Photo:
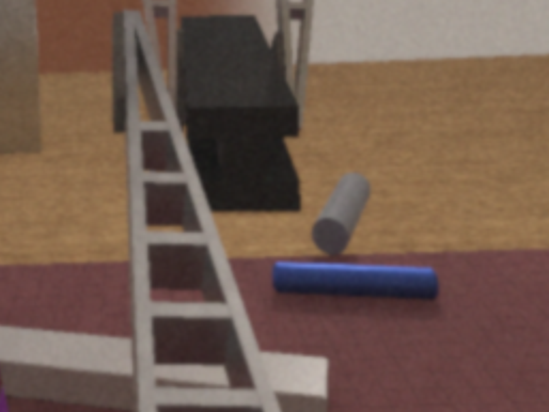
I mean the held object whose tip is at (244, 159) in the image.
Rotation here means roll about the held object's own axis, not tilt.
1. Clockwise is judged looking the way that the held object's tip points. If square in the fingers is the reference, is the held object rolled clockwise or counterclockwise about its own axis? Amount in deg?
clockwise, 3°
